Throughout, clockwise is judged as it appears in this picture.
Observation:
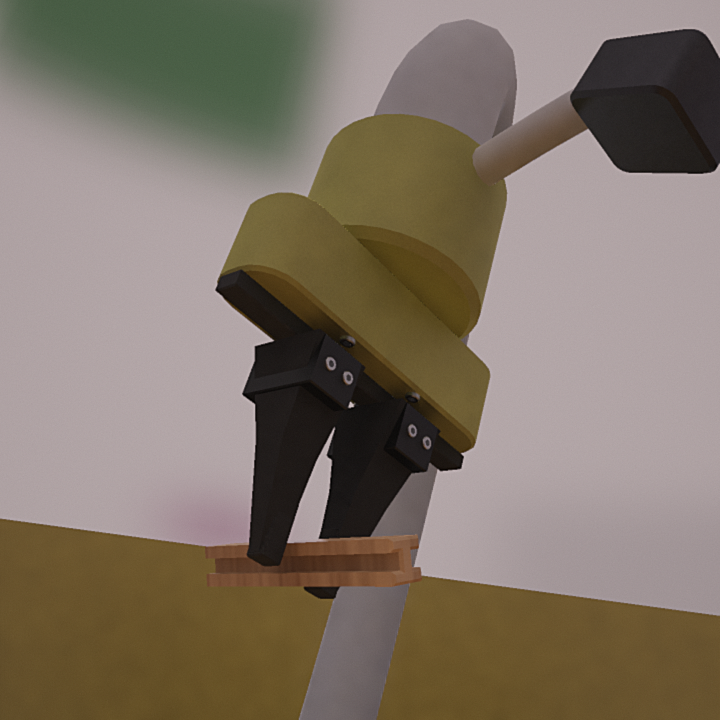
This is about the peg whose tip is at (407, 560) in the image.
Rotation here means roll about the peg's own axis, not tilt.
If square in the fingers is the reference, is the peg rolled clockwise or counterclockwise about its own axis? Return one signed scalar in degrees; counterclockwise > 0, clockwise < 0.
+29
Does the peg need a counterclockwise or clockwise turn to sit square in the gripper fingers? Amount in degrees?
Clockwise, 29°
